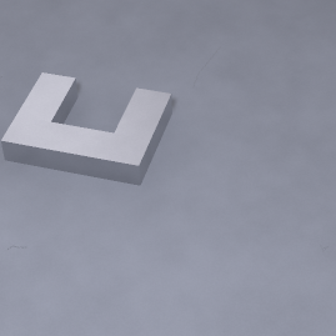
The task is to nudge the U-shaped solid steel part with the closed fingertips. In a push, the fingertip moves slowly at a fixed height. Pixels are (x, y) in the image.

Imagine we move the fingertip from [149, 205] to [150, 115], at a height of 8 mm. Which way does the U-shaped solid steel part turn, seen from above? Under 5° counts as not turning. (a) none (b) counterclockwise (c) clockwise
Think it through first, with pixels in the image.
In the image, it goes mostly up.
The center of mass is at [86, 132].
The push's line passes right of the center of mass.
Pushing up, right of the center of mass, turns it counterclockwise.
Answer: b
